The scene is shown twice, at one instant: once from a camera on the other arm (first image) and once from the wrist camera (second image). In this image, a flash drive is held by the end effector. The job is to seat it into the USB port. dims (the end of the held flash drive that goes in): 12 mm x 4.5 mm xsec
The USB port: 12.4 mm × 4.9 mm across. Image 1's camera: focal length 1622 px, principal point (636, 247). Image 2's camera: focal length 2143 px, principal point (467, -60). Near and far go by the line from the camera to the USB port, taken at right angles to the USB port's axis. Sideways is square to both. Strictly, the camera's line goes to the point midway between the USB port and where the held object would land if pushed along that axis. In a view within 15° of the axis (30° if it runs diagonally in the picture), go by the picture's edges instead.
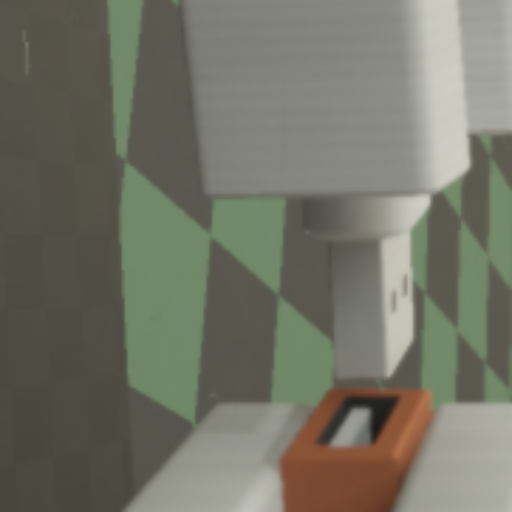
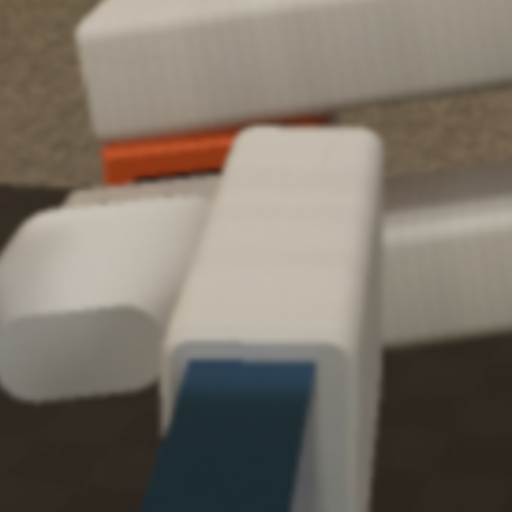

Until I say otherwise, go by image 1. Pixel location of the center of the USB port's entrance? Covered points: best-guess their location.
(359, 419)
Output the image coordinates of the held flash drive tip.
(375, 358)
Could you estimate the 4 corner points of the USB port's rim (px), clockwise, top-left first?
(345, 394), (402, 395), (374, 445), (312, 445)
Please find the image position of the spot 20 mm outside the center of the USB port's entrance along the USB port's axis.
(349, 181)
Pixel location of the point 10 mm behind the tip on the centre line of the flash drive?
(370, 243)
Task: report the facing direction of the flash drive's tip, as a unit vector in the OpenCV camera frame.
[0.01, 0.97, 0.23]
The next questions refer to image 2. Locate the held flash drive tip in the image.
(154, 210)
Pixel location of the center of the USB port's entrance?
(215, 199)
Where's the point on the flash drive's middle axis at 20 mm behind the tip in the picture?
(108, 297)
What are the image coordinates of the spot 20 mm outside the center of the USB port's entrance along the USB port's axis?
(180, 279)
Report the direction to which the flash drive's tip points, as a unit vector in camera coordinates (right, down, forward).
[0.01, -0.16, 0.99]
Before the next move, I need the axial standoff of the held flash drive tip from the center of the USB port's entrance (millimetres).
4
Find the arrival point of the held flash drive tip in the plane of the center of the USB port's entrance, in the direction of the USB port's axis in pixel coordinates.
(161, 196)
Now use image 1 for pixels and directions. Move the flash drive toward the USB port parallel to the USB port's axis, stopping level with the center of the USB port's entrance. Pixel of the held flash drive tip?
(377, 403)
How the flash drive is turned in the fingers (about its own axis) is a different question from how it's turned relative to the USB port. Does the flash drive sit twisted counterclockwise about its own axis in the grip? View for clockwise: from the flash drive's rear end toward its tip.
Yes
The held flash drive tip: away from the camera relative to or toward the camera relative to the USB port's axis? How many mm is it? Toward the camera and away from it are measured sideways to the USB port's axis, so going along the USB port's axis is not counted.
4 mm away
